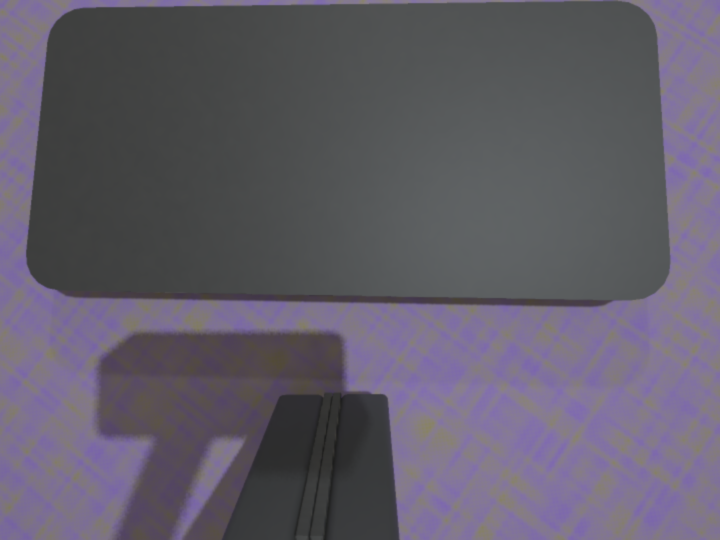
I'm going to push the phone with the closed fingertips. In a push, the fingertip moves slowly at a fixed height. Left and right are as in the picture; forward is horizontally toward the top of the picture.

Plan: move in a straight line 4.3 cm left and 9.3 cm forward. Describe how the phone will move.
It slides, and turns clockwise by about 40° (seen from above).

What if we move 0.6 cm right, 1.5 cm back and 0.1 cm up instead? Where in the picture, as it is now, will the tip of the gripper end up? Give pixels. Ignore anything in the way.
(360, 498)
